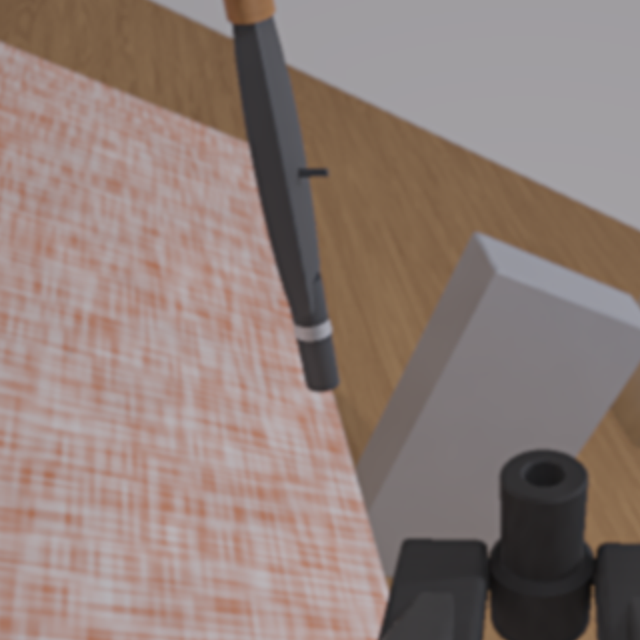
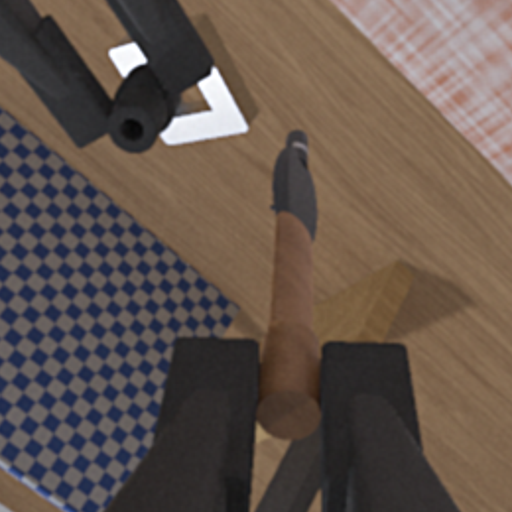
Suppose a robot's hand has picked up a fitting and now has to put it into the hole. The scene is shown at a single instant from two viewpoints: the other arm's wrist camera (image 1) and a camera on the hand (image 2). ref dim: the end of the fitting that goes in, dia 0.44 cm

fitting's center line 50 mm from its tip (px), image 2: (293, 263)

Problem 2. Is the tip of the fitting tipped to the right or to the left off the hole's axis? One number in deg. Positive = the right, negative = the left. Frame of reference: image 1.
1

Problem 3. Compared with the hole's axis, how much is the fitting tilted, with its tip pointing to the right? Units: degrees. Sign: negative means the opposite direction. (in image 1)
1
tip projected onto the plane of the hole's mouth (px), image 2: (297, 138)
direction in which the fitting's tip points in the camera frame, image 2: [0.03, -0.59, 0.81]
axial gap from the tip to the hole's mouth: 0.7 mm
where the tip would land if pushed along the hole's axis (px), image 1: (323, 389)
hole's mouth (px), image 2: (132, 130)

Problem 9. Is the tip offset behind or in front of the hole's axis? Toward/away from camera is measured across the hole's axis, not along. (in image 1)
behind

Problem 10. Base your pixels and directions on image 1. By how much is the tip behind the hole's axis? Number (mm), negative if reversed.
21.0
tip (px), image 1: (322, 384)

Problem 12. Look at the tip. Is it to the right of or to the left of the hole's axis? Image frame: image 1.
left

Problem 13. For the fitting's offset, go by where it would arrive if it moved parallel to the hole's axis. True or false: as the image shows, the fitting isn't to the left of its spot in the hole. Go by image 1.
False
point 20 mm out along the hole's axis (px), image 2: (110, 171)

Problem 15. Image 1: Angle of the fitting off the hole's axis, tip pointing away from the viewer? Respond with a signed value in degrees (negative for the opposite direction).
-1

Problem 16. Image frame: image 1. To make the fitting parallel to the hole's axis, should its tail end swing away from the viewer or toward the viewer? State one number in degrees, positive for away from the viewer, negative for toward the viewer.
-1
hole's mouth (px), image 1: (544, 473)
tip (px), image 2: (297, 139)
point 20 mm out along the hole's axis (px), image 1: (548, 308)

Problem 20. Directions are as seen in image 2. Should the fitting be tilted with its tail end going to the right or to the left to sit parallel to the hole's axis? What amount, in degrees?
left, 1°

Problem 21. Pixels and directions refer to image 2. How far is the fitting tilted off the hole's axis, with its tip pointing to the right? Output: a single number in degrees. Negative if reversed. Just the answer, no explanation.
-1
